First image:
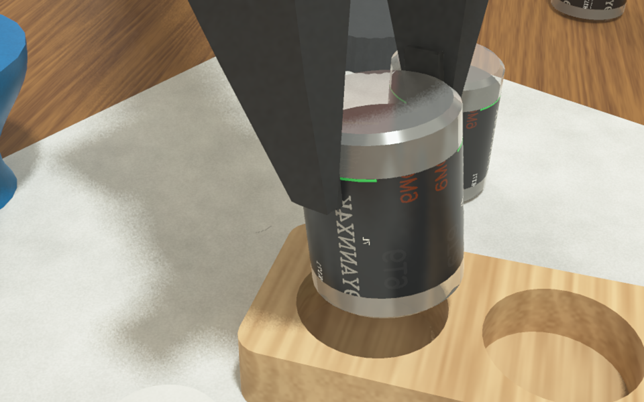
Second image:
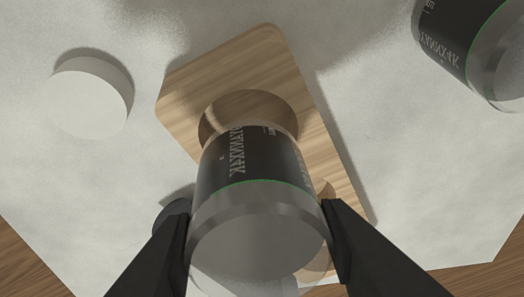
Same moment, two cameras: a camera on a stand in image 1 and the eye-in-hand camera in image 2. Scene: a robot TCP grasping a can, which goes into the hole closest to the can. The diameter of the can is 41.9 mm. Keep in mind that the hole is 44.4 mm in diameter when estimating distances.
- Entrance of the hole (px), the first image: (372, 301)
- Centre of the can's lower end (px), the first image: (387, 274)
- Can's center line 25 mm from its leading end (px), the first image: (382, 197)
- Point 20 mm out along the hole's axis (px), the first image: (376, 248)
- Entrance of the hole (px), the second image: (248, 134)
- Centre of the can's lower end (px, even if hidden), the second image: (251, 162)
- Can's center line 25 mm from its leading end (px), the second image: (254, 200)
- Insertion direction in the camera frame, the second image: [-0.09, -0.62, 0.78]
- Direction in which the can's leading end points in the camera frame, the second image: [-0.08, -0.50, 0.86]
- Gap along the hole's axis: 13 mm
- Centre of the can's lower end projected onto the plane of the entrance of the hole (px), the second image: (249, 142)
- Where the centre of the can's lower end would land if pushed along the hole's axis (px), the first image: (384, 309)

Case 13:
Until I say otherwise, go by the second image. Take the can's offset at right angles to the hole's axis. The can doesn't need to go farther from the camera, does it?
No, it doesn't.

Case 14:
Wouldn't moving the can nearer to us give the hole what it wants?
Yes

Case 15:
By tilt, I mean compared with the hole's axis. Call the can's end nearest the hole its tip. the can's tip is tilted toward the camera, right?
no

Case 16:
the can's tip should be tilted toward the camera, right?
yes

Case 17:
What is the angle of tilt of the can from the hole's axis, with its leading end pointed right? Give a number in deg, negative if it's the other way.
0.3

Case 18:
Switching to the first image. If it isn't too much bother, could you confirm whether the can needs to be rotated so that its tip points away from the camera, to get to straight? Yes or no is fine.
Yes

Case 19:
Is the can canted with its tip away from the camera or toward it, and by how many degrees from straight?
Tip toward the camera, 4.4°
